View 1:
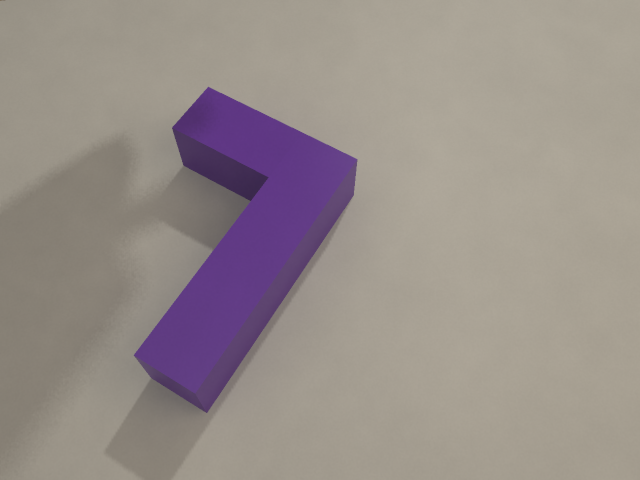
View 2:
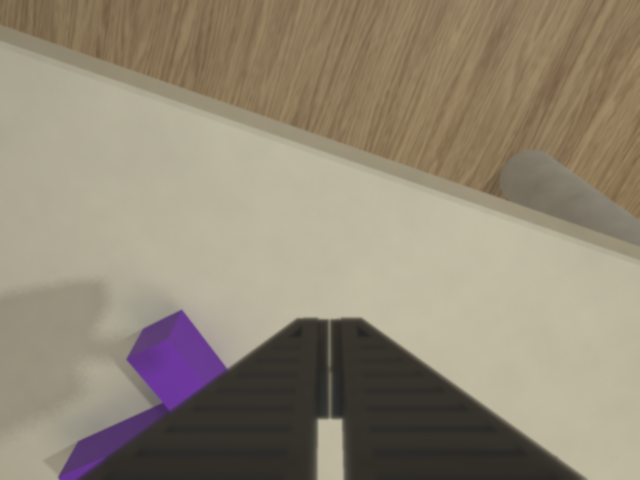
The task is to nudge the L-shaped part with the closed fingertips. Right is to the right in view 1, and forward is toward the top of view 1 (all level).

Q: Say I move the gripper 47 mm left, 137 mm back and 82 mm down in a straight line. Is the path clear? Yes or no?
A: Yes
